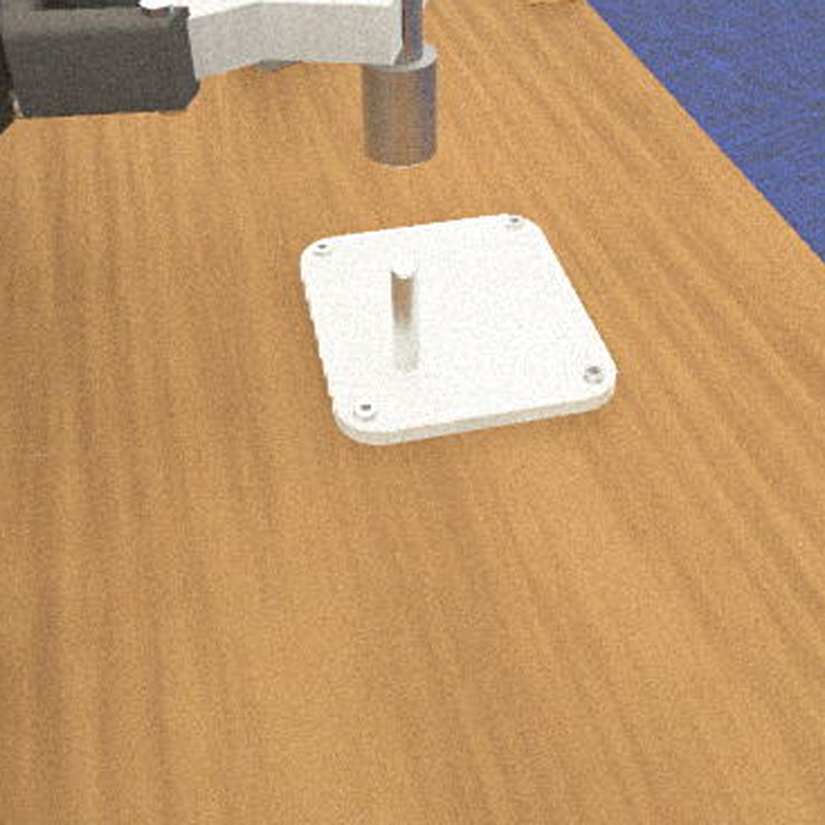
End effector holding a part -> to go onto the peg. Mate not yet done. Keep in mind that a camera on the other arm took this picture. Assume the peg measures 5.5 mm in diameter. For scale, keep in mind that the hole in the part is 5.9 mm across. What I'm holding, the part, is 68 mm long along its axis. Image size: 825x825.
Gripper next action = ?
It's lined up and straight, so slide it straight on.
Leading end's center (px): (400, 149)
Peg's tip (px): (404, 267)
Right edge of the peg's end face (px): (415, 267)
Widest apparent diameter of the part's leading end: 73 px
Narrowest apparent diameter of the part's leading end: 36 px
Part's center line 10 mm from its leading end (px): (399, 97)
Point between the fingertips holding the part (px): (410, 1)
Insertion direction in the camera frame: [0.01, 0.80, 0.60]
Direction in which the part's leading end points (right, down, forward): [0.01, 0.80, 0.60]
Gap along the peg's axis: 25 mm
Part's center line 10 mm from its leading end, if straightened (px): (399, 97)
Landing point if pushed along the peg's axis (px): (404, 267)
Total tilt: 0°
